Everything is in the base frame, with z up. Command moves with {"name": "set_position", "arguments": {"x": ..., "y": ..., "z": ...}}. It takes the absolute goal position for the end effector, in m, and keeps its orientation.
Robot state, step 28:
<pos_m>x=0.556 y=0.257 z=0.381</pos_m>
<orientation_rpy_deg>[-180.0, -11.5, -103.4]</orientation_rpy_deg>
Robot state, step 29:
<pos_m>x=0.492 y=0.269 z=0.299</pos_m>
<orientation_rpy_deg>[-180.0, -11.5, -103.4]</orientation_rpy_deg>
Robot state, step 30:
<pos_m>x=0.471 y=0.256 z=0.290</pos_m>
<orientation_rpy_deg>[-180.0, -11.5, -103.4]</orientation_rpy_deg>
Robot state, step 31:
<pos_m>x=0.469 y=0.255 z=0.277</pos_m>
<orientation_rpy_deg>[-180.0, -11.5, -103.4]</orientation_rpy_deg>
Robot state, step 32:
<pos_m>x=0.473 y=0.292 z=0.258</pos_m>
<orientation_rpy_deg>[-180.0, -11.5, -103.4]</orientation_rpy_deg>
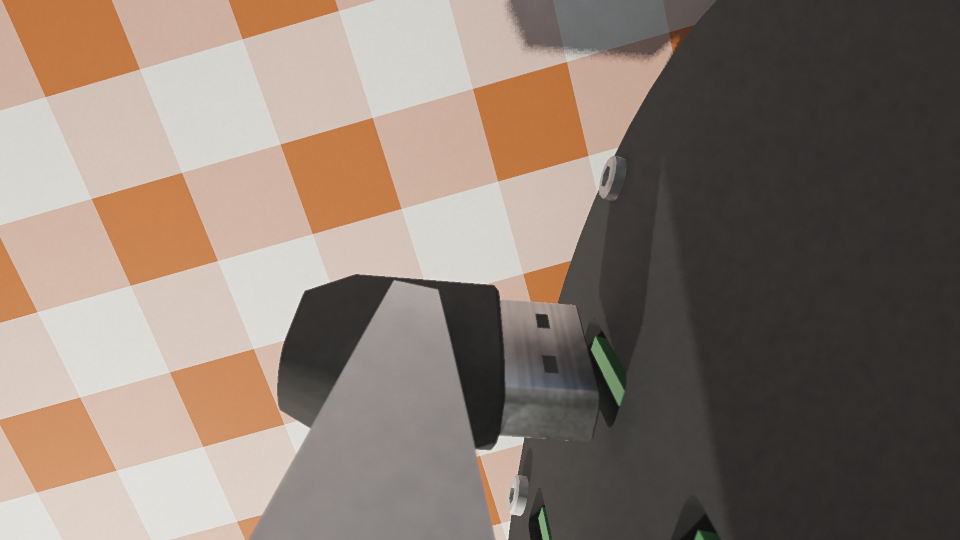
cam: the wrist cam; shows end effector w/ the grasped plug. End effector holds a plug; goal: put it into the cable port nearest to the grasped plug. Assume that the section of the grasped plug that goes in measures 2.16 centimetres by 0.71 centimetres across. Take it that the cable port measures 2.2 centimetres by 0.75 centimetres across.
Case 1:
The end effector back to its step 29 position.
{"name": "set_position", "arguments": {"x": 0.492, "y": 0.269, "z": 0.299}}
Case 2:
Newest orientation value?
[-180.0, -11.5, -103.4]
